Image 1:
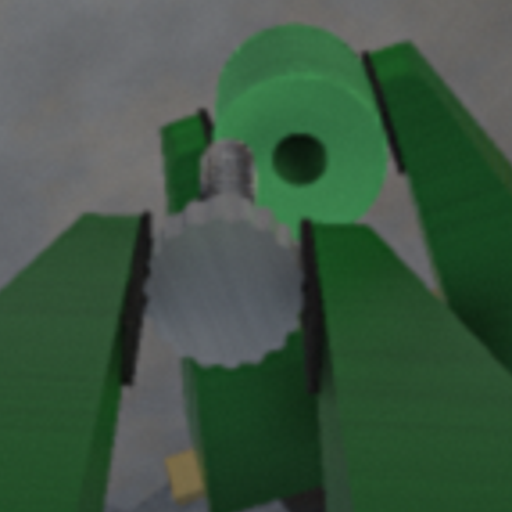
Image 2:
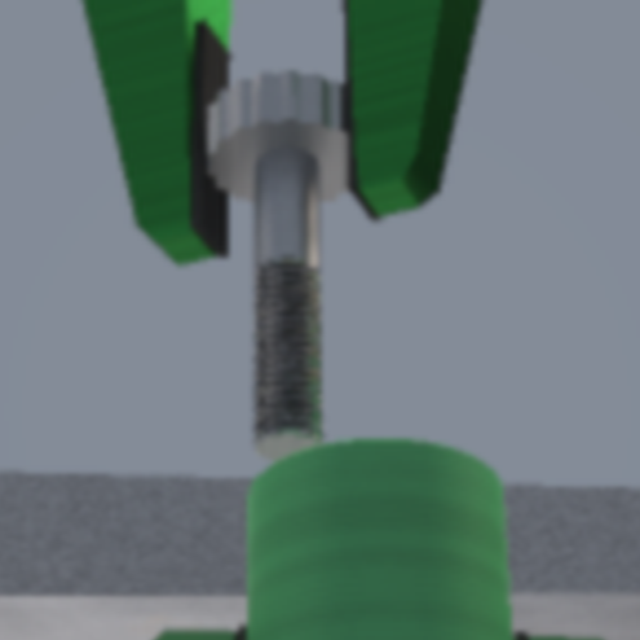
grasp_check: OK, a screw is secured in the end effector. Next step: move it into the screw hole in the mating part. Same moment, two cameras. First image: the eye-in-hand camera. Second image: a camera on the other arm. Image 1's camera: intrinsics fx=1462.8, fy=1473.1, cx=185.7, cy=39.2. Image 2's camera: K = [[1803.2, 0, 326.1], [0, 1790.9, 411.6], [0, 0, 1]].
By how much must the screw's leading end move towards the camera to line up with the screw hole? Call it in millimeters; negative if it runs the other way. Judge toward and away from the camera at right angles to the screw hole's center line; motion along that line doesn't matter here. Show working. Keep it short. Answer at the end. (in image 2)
Image 2: tip at (288, 449), screw hole at (375, 491)
Image 1: tip at (228, 162), screw hole at (299, 159)
Let g be the gap along the axis, d the offset away from image 2's camera, and s the offset to the right in image 2
s ≈ -7.0 mm
In image 2 it looks 3.7 mm out along the axis: 0.91 g - 0.41 d - 0.01 s = 3.7
In image 1 it looks -0.4 mm out along the axis: 0.34 g - 0.91 d - 0.23 s = -0.4
Solving: g = 6.0 mm, d = 4.4 mm
=> 4.4

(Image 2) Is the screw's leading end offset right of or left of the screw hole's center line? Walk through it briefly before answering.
Tip at (288, 449), screw hole at (375, 491)
Gap along the axis ≈ 6.0 mm
Pushed straight in, it lands at (289, 515)
Its miss has a component of 86.6 px left
Scale that way ≈ 12.42 px/mm
Offset = 86.6 / 12.42 = 7.0 mm
=> Left
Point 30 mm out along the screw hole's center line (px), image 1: (310, 267)
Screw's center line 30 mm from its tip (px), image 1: (224, 275)
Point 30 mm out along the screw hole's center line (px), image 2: (365, 179)
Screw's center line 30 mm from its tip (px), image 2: (286, 153)
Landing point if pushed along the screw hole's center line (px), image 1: (229, 144)

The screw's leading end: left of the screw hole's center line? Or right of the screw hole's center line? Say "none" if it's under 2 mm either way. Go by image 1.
Left

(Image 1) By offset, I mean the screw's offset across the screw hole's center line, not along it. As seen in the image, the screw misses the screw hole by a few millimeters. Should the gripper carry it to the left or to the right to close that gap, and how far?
To the right, 8.0 mm
